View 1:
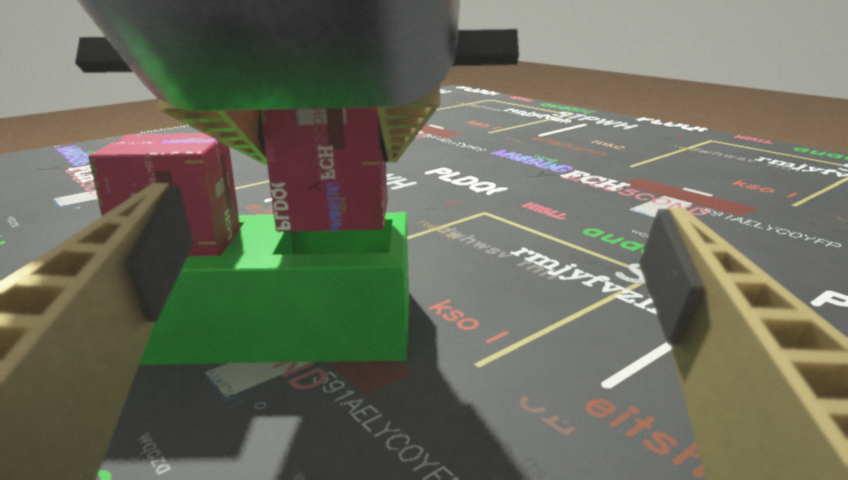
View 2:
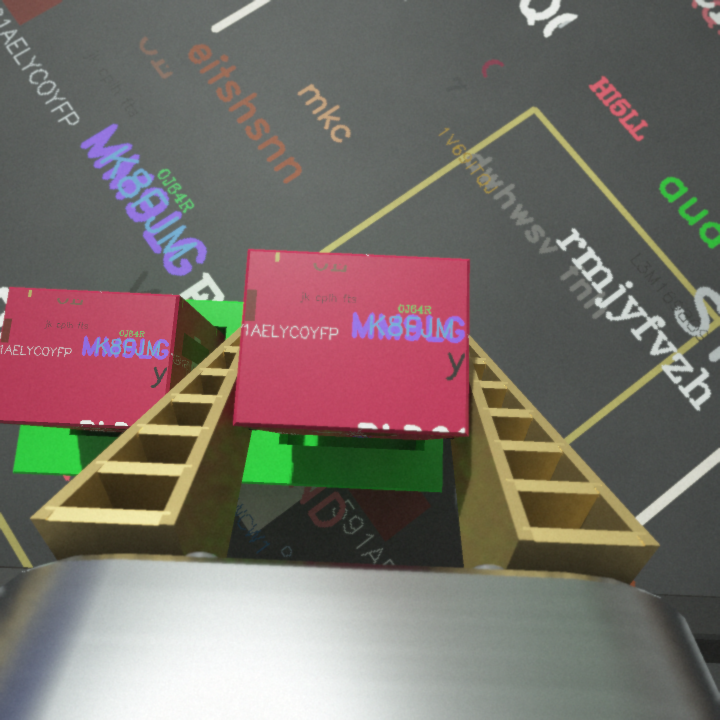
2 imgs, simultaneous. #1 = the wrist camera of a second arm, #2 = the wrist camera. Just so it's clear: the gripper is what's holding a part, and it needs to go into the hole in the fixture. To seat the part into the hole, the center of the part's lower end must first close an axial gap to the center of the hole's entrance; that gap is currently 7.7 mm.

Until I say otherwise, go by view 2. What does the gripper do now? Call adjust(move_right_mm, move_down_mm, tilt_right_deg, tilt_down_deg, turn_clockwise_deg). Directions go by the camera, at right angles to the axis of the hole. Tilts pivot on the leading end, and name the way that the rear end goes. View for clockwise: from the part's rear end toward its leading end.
adjust(-0.1, 1.1, 0, 0, 0)
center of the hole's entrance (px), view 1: (336, 235)
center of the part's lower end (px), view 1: (335, 216)
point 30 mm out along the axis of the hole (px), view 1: (330, 161)
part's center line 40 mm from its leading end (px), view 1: (326, 113)
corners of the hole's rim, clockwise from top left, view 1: (289, 220), (393, 219), (389, 252), (271, 254)
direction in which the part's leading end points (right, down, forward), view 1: [0.02, 0.92, 0.39]
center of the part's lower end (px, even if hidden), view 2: (354, 381)
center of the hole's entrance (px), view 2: (354, 389)
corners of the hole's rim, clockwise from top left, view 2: (286, 329), (427, 336), (424, 450), (278, 444)
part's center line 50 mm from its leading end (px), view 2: (354, 348)
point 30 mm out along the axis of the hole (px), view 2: (355, 374)
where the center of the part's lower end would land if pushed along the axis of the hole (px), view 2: (354, 385)
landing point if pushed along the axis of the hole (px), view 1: (336, 234)
